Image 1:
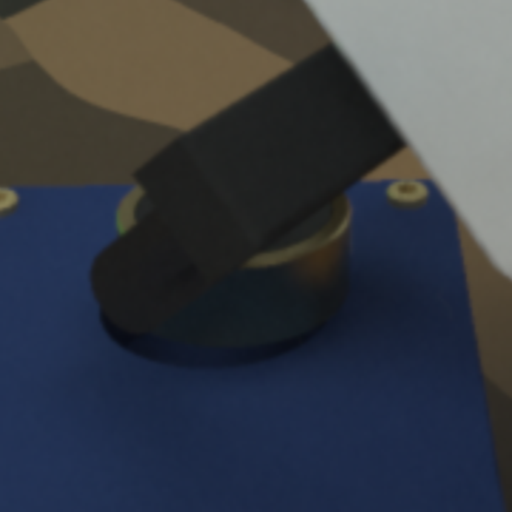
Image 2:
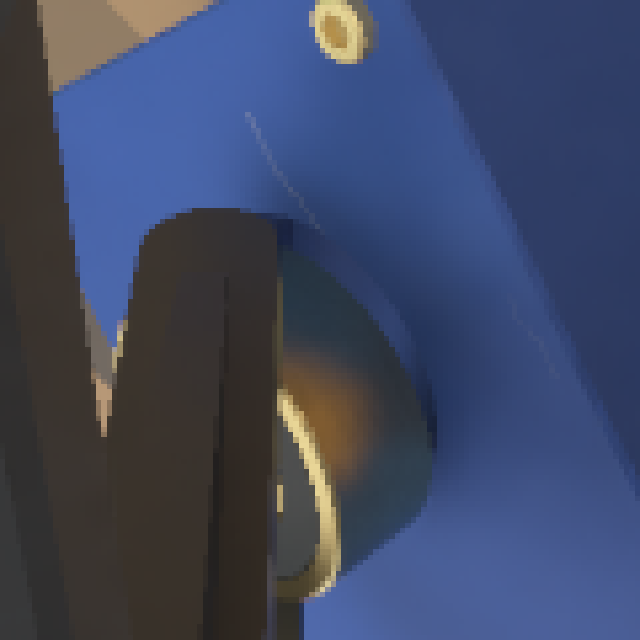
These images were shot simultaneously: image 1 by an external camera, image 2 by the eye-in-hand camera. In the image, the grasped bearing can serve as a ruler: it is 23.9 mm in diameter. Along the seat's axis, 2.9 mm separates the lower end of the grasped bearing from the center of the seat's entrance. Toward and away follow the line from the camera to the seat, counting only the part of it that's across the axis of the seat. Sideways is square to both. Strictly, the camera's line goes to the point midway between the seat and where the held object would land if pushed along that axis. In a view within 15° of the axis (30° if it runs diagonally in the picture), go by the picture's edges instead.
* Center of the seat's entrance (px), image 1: [216, 304]
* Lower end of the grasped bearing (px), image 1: [234, 286]
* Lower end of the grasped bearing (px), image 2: [312, 390]
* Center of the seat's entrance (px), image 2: [318, 359]
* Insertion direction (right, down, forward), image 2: [0.67, -0.37, 0.64]
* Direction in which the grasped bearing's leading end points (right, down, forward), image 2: [0.68, -0.35, 0.64]
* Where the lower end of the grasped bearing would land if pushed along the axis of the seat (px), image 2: [339, 371]
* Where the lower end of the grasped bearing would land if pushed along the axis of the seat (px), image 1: [234, 310]

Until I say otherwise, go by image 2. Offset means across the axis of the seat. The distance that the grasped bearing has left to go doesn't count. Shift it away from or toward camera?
Away

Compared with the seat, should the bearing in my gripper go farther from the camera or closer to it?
It should go farther from the camera.

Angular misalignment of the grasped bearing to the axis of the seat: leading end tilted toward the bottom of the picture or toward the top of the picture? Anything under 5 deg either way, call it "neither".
neither

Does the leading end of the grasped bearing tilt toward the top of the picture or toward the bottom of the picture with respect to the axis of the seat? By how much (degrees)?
1 deg down

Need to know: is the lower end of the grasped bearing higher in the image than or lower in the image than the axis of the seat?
Lower

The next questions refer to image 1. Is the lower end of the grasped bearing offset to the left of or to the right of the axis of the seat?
Right

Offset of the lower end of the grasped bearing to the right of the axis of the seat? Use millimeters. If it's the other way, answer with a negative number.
+1.9
